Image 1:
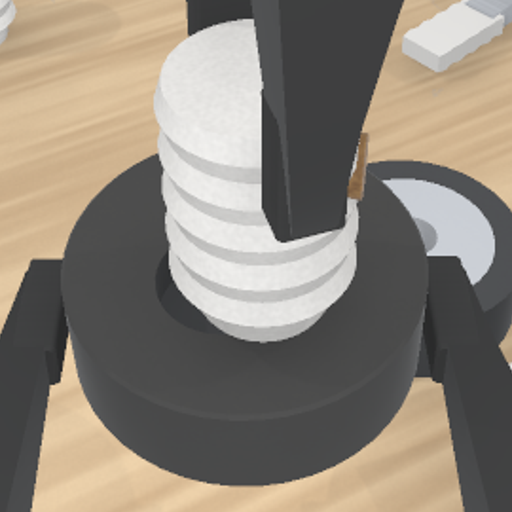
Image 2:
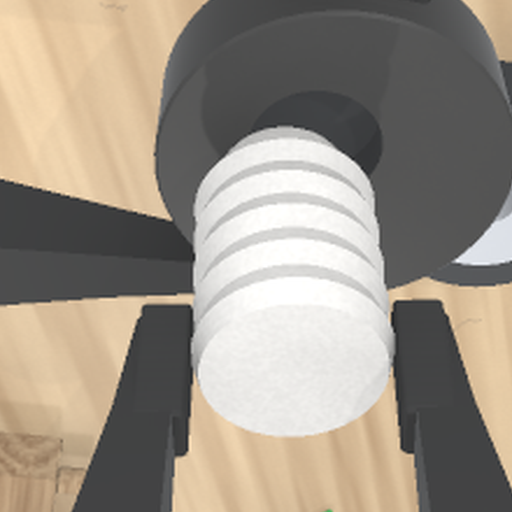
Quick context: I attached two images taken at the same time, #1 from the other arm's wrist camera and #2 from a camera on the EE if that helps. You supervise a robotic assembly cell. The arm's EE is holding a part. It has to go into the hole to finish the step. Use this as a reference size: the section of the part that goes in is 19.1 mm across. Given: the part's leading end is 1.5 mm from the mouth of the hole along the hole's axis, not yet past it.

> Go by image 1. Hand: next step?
Move the part 5.6 mm left and 3.4 mm away from the camera. Then guide it straight in.
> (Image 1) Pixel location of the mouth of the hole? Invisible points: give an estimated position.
x=223, y=278
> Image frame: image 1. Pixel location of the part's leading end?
x=263, y=288
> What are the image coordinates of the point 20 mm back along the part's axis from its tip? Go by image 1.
x=260, y=182
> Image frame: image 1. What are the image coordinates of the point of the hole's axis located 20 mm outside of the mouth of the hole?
x=217, y=177
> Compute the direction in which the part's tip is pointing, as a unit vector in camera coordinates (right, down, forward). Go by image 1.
[0.03, 0.81, 0.59]
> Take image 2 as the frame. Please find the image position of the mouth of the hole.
x=315, y=145
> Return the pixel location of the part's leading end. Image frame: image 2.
x=283, y=177
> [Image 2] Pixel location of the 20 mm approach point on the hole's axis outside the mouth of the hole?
x=319, y=239
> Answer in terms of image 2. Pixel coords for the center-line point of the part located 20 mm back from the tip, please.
x=288, y=273
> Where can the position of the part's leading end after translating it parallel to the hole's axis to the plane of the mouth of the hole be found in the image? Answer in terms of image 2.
x=283, y=170
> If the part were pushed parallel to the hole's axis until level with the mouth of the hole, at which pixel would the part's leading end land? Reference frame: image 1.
x=263, y=295
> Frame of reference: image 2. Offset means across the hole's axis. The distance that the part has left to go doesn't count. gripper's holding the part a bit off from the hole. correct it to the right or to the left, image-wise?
to the right
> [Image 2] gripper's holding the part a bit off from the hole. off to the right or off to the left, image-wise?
to the left
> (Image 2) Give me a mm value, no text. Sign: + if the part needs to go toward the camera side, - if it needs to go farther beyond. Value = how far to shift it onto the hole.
4.4
